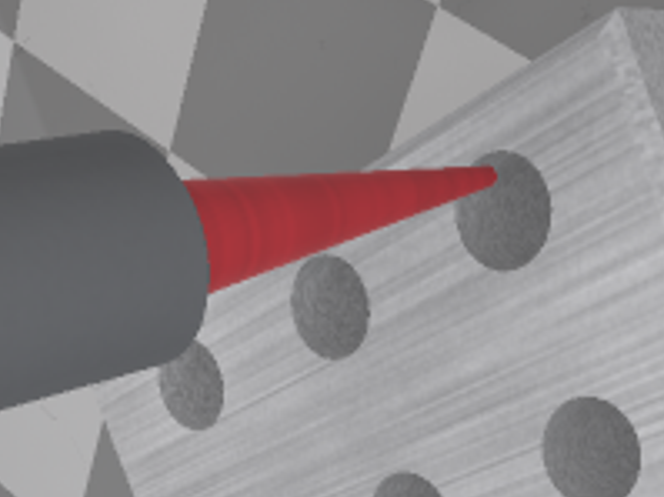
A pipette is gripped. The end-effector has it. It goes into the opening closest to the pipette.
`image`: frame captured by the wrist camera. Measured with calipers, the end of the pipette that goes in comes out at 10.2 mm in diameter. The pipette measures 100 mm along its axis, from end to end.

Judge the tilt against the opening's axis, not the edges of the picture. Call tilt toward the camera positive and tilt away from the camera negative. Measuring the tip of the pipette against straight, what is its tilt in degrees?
+3.7°
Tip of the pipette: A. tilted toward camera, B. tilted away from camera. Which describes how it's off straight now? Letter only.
A
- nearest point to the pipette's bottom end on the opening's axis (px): (493, 212)
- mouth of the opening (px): (502, 211)
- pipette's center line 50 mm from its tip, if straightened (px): (107, 211)
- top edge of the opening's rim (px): (497, 150)
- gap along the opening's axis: 1.5 mm
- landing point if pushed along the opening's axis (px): (497, 175)
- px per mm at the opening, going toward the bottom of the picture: 10.3
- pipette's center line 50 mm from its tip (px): (89, 259)
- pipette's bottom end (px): (488, 176)
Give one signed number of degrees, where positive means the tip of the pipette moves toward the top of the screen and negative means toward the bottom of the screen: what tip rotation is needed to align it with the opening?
-3.8
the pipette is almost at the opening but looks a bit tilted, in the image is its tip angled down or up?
its tip is angled up.
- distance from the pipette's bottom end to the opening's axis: 3.6 mm
